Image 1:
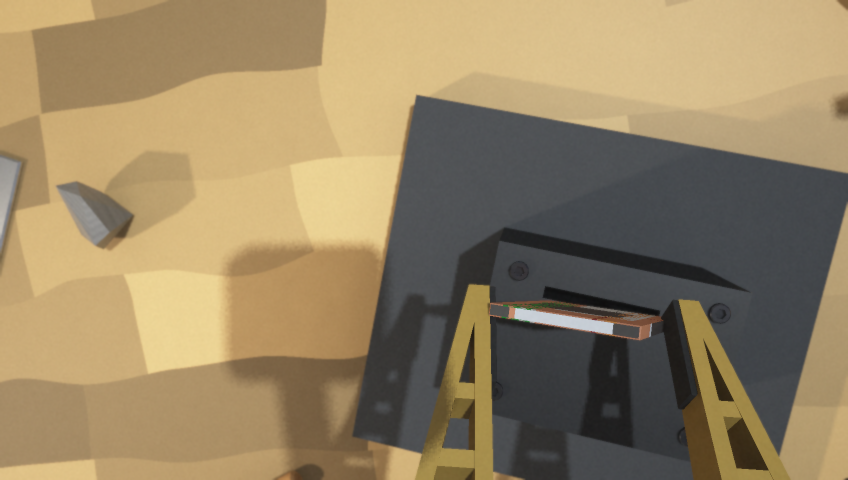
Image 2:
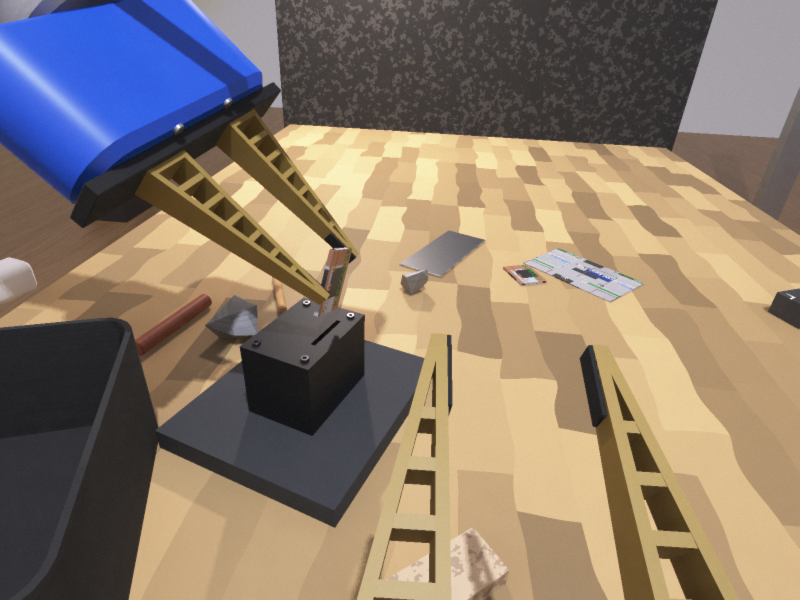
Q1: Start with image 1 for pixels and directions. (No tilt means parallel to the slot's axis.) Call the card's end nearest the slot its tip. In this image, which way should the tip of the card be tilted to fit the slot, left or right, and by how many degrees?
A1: Left, 20 degrees
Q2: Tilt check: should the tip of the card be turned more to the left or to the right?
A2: left
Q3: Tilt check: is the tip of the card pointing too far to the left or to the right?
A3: right
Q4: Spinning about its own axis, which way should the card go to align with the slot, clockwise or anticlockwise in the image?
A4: It should go clockwise.
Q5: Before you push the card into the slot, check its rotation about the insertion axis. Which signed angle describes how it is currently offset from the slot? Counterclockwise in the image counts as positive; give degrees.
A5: +6°
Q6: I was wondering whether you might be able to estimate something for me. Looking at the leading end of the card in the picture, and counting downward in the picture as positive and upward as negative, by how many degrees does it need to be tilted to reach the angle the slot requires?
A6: -9°
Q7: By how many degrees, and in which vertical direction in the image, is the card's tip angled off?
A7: 9° down
